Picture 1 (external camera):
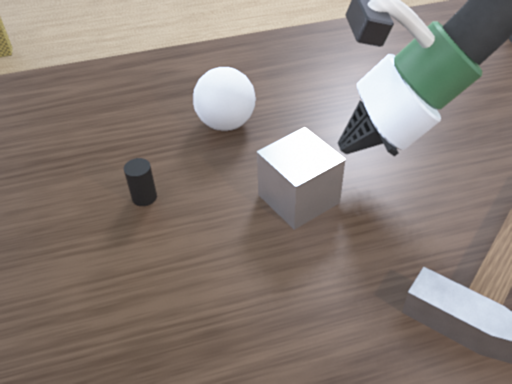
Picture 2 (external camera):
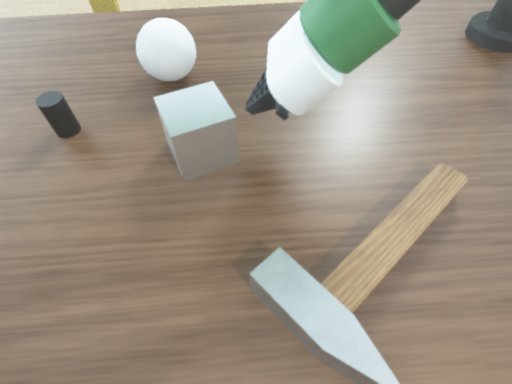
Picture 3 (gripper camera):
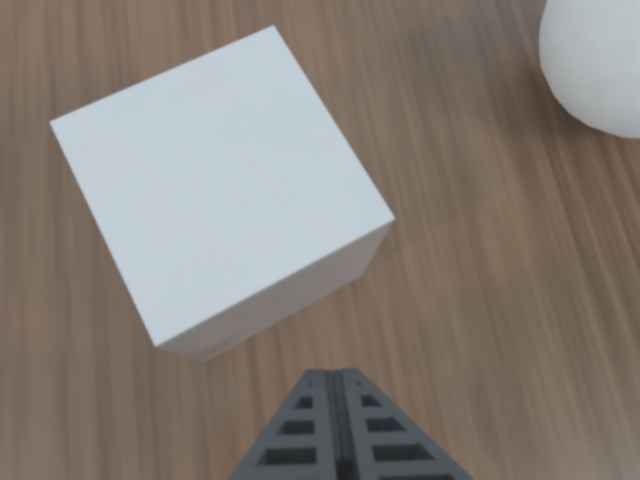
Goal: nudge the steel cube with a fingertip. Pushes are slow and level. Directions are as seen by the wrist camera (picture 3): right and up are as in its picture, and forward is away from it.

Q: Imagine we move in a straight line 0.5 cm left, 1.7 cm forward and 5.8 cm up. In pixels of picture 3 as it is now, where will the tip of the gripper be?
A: [313, 166]

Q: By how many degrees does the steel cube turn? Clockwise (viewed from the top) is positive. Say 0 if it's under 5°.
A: -34
